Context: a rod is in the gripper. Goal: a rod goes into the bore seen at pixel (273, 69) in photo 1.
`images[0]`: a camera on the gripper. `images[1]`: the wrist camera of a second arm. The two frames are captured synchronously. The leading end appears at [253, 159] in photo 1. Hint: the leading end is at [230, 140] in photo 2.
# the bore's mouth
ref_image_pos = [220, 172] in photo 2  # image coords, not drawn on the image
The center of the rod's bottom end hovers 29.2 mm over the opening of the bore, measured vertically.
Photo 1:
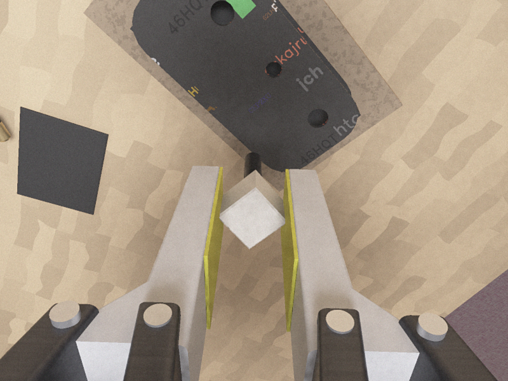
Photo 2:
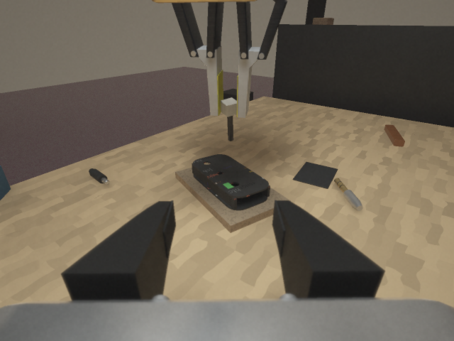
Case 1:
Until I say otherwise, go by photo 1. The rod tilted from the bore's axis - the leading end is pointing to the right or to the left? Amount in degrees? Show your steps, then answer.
Leading end at [253, 159]
30 mm back along its center line: [252, 195]
If it were straight, that would be at [251, 211]
The difference has a component of 1.7 px to the right
At about 3.28 px/mm, that's 1.7 / 3.28 = 0.5 mm
Its rear end leans asin(0.5 / 30) = 1° that way, so its leading end points to the left
Answer: Left, 1 degree
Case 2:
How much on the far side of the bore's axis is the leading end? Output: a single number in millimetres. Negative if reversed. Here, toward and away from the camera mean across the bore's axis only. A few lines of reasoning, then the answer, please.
Photo 1: leading end at [253, 159], bore at [273, 69]
Photo 2: leading end at [230, 140], bore at [220, 172]
Let g be the gap along the axis, d the offset away from photo 1's camera, and s the offset to the right in photo 1
s ≈ -8.0 mm
In photo 1 it looks 30.6 mm out along the axis: 0.36 g + 0.93 d + 0.06 s = 30.6
In photo 2 it looks 35.4 mm out along the axis: 0.88 g + 0.46 d + 0.08 s = 35.4
Solving: g = 29.4 mm, d = 22.0 mm
Answer: 22.0
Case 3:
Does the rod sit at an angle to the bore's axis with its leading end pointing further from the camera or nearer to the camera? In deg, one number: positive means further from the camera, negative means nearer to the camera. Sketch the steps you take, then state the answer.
Leading end at [253, 159]
30 mm back along its center line: [252, 195]
If it were straight, that would be at [251, 211]
The difference has a component of 14.7 px nearer to the camera
At about 2.56 px/mm, that's 14.7 / 2.56 = 5.7 mm
Its rear end leans asin(5.7 / 30) = 11° that way, so its leading end points further from the camera
Answer: 11
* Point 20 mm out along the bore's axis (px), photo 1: [275, 91]
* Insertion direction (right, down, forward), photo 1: [0.01, -0.61, 0.79]
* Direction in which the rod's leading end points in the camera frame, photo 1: [0.00, -0.44, 0.90]
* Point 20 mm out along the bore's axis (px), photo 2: [220, 155]
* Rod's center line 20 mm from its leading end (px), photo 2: [230, 123]
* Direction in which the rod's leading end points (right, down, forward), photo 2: [0.03, 0.77, 0.63]
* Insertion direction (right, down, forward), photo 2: [-0.01, 0.88, 0.48]
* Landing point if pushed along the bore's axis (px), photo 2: [230, 164]
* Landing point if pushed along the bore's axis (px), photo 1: [254, 121]
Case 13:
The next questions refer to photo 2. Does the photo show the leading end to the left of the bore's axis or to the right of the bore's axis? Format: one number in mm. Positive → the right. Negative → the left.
11.3
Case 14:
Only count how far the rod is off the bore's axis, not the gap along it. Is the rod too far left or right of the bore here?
right
